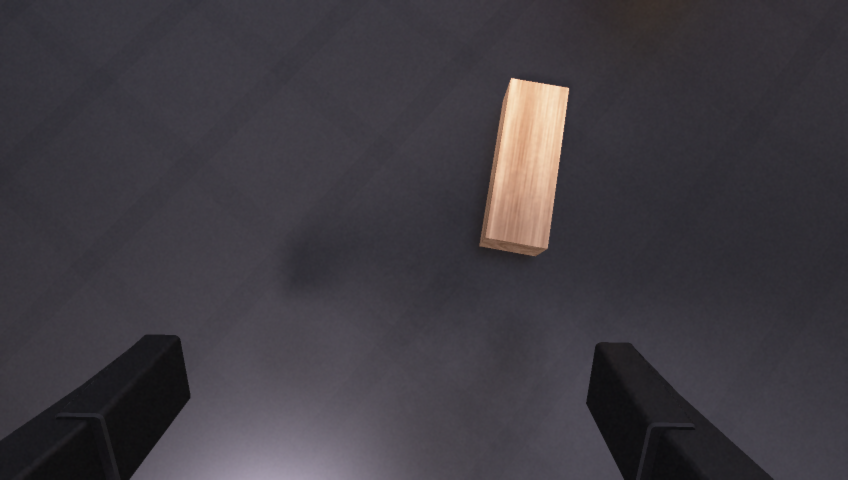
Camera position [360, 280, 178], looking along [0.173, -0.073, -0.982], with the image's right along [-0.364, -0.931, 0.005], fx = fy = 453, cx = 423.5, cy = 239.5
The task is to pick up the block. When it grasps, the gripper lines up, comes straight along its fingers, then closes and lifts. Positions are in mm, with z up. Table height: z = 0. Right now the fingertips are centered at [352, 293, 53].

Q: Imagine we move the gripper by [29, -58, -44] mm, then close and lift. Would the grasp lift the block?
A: Yes.
